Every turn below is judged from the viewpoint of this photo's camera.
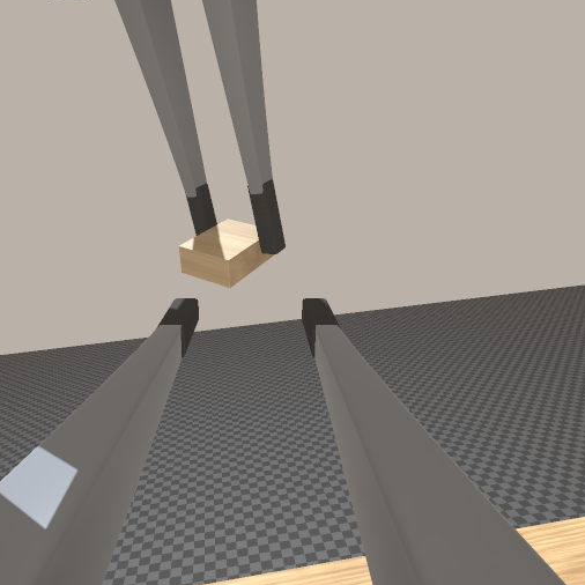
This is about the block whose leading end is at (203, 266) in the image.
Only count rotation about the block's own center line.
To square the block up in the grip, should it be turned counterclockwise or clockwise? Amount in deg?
counterclockwise, 12°
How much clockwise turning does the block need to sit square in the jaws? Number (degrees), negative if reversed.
-12
